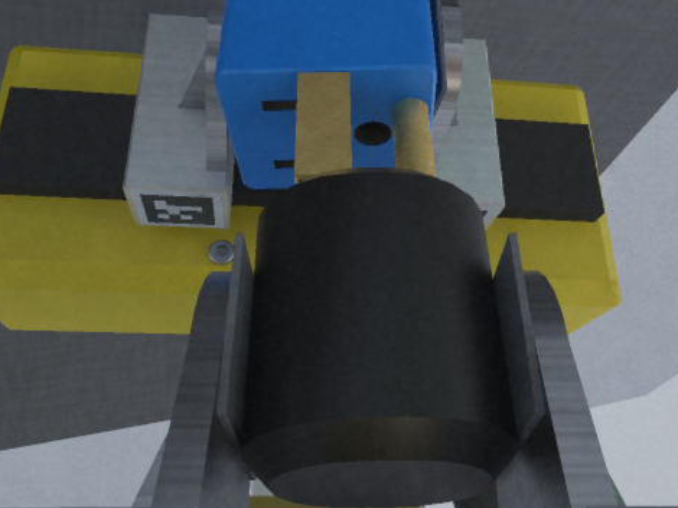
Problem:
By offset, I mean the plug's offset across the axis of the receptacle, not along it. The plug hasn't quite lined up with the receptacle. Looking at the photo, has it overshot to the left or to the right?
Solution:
It has overshot to the right.
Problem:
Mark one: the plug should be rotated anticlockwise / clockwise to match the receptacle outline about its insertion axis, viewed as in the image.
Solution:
anticlockwise
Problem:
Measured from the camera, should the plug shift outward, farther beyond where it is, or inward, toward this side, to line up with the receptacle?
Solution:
Outward
